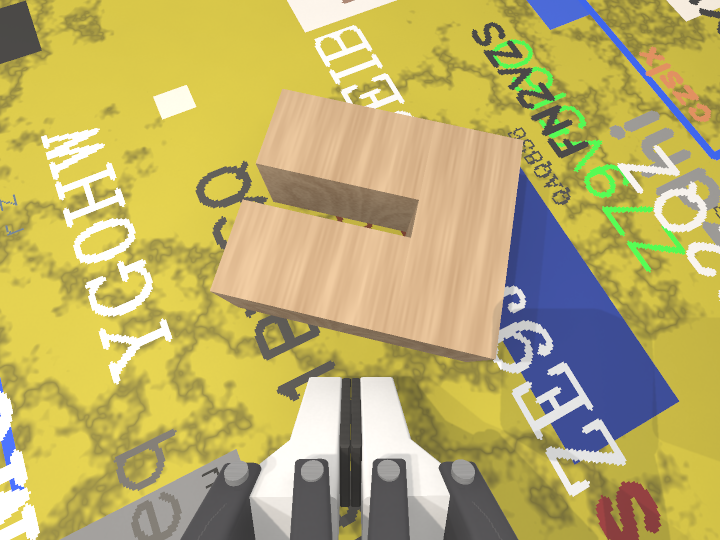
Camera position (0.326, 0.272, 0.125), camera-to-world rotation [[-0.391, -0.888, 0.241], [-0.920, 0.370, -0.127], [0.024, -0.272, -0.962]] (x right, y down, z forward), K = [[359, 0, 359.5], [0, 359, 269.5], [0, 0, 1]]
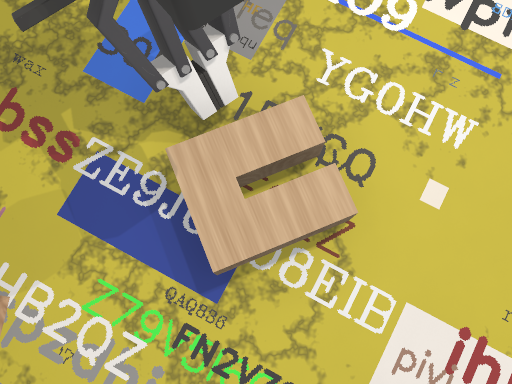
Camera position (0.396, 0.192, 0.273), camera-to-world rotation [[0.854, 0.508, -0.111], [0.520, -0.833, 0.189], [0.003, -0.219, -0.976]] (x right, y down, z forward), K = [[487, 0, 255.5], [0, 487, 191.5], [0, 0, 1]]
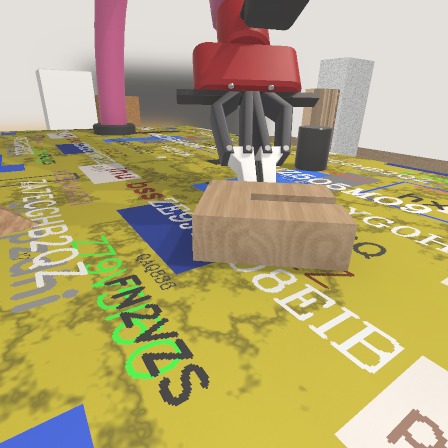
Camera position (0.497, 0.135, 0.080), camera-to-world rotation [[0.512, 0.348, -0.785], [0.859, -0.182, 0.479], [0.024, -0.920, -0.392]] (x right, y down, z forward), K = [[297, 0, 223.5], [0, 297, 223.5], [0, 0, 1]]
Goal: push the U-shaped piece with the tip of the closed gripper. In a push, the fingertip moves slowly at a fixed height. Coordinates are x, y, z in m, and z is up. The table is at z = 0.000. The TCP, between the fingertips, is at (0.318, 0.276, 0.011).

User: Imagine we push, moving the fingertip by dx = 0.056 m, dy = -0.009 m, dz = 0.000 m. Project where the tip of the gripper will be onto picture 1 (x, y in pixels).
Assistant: (312, 233)

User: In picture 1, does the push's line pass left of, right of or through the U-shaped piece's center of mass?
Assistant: Left of it

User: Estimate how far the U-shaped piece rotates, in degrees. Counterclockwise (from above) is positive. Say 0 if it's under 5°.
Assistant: -21

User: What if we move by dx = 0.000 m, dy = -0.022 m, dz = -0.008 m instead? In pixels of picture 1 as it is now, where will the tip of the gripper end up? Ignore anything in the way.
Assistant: (413, 374)
